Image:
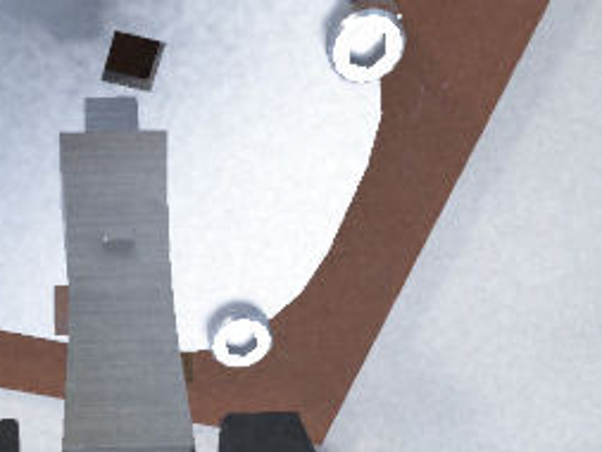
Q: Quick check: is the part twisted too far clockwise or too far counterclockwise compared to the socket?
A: counterclockwise
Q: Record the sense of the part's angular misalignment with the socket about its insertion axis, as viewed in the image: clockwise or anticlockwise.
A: anticlockwise
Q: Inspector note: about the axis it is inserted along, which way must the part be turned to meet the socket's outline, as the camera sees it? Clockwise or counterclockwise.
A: clockwise
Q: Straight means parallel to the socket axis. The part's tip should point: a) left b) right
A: a
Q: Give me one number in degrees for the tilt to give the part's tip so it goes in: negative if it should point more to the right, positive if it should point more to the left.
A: +3°
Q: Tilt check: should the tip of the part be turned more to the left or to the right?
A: left
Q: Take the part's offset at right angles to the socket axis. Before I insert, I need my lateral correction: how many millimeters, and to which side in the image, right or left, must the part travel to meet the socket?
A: 2.7 mm, right
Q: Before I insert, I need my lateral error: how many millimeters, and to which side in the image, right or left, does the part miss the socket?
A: 2.7 mm, left
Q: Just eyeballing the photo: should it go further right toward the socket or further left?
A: It should go further right.
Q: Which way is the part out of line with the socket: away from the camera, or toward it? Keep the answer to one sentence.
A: It is out of line away from the camera.
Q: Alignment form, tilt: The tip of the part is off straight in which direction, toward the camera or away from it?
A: The tip is off straight by 8° toward the camera.
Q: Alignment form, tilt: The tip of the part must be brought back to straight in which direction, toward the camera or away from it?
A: The tip must be brought back 8° away from the camera.
